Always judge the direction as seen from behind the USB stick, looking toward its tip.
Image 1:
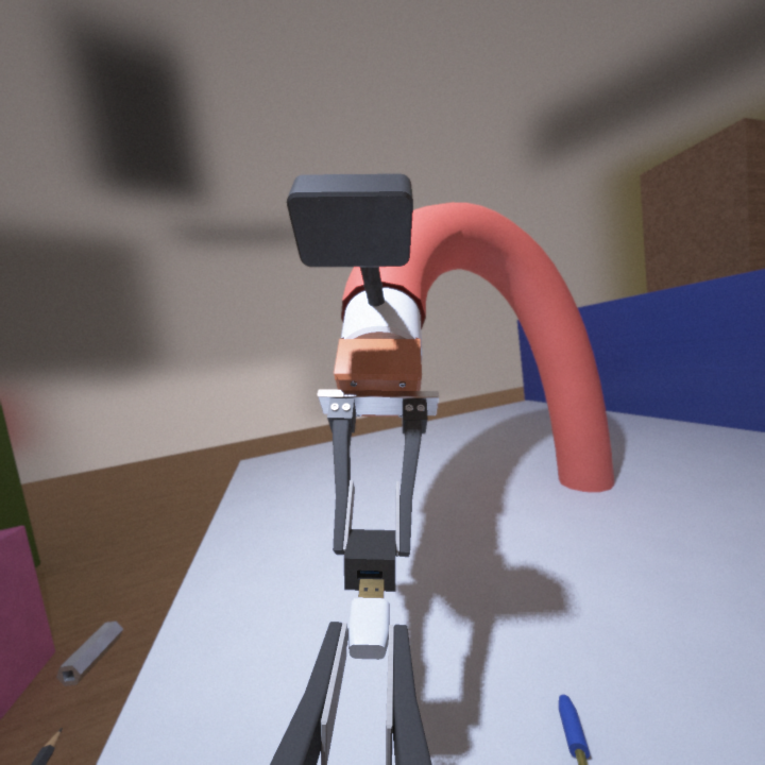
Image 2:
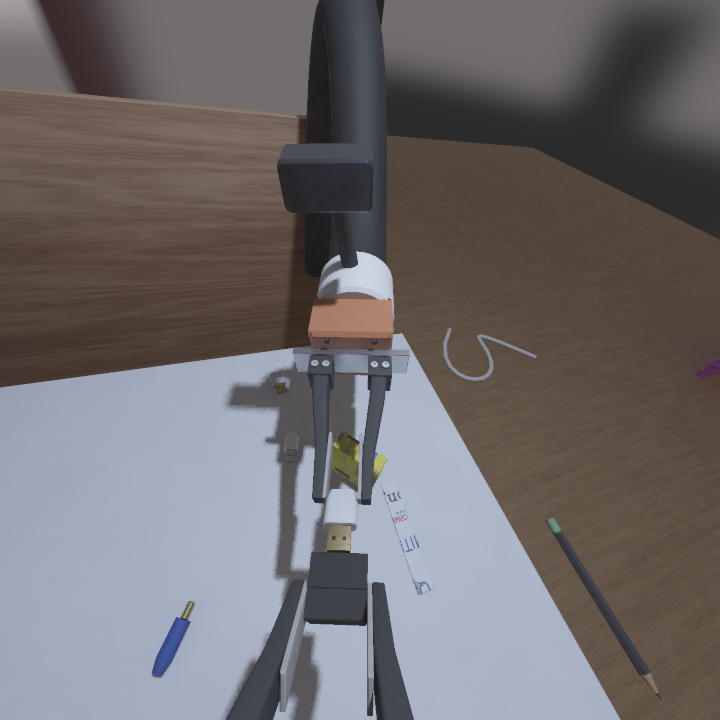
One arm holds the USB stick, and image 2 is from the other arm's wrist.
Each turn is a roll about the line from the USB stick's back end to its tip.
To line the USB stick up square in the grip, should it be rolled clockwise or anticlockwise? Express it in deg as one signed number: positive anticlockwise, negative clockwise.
0
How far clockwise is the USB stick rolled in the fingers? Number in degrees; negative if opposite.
0
